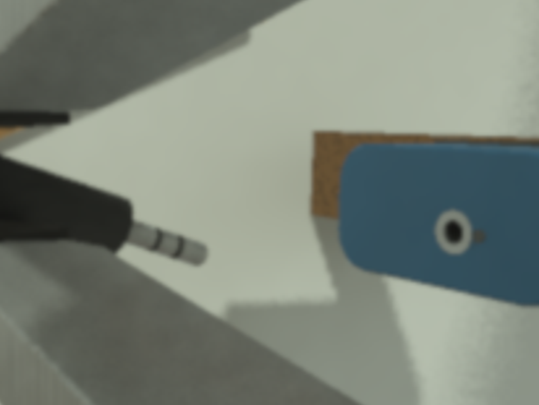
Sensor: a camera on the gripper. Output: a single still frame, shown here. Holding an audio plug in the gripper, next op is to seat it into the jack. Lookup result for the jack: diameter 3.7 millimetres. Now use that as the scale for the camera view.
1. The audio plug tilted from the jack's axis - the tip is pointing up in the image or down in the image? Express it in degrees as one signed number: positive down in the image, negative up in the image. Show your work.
Tip at (202, 255)
20 mm back along its center line: (77, 213)
If it were straight, that would be at (68, 258)
The difference has a component of 44.3 px up in the image
At about 7.49 px/mm, that's 44.3 / 7.49 = 5.9 mm
Its rear end leans asin(5.9 / 20) = 17° that way, so its tip points down in the image
Answer: 17
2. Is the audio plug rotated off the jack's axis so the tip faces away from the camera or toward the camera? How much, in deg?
4° away
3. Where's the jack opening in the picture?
(453, 232)
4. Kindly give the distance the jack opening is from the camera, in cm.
16.8 cm
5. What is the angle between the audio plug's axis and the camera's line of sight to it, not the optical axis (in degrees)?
56
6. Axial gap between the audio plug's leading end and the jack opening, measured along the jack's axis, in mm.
42.5 mm
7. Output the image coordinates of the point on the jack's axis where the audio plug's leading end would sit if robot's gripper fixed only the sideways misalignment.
(197, 235)
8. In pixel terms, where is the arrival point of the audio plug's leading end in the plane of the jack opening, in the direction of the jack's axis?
(459, 250)
